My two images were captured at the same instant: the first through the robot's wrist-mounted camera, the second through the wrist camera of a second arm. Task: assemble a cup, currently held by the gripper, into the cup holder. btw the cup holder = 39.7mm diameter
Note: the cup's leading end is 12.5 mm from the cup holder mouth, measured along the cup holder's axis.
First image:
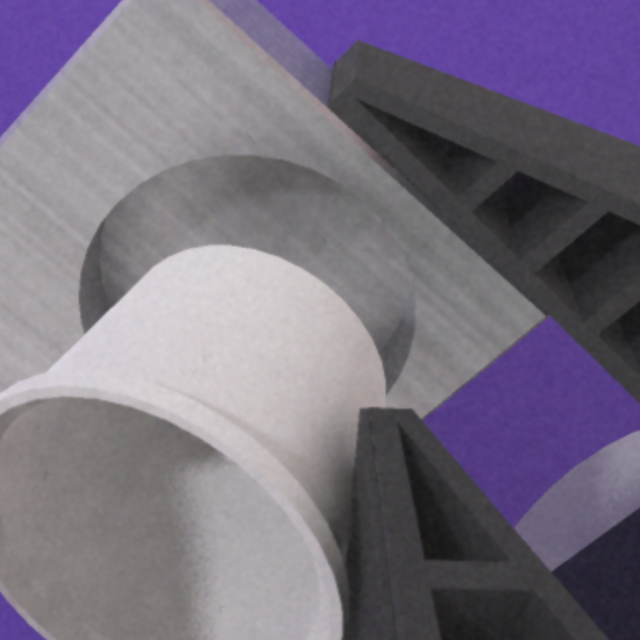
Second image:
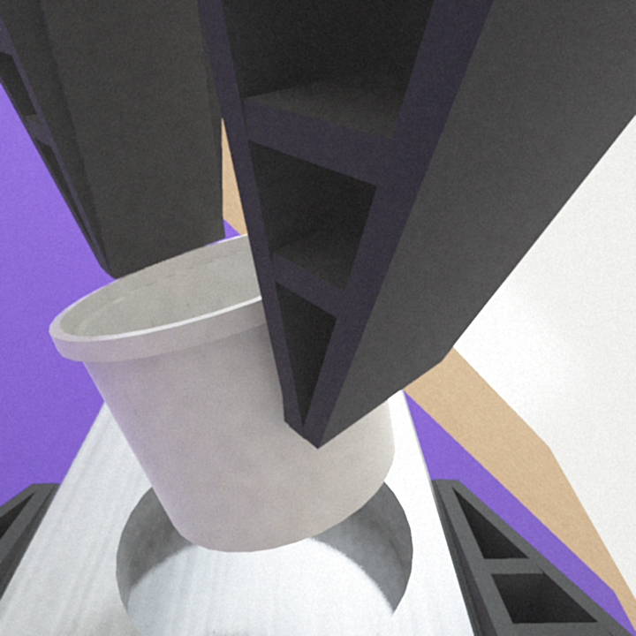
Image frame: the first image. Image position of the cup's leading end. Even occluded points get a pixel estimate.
[251, 364]

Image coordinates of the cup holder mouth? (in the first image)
[245, 312]

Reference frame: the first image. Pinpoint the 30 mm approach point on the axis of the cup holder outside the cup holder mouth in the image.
[211, 486]

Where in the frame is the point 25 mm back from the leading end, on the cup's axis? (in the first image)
[142, 550]

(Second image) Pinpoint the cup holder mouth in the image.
[267, 530]

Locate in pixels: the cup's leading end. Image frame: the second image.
[281, 463]

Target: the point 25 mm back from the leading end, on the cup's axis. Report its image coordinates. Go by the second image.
[218, 278]

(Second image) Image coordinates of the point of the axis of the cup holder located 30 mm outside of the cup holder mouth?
[260, 340]

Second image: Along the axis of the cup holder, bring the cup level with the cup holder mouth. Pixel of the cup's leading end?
[282, 534]

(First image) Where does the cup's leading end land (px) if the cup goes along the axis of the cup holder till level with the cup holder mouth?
[261, 304]

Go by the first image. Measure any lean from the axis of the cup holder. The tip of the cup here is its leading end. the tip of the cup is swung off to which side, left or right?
right

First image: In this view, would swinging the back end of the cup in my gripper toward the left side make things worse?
Yes

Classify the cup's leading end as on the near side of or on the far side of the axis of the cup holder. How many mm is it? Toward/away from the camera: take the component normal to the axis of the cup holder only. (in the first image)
near side, 1.4 mm

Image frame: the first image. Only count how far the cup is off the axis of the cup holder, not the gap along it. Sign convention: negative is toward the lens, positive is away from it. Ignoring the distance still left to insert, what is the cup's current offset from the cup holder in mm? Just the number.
-1.4

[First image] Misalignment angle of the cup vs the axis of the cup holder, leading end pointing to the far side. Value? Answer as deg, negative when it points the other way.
-9.1

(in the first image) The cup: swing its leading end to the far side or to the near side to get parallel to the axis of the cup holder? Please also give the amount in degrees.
far side, 9.1°

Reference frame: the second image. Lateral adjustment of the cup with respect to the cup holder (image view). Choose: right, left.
Left

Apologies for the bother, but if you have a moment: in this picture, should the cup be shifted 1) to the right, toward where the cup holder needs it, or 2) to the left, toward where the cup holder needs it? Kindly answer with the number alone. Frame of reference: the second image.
2

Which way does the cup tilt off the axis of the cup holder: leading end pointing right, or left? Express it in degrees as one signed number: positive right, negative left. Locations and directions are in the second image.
15.1
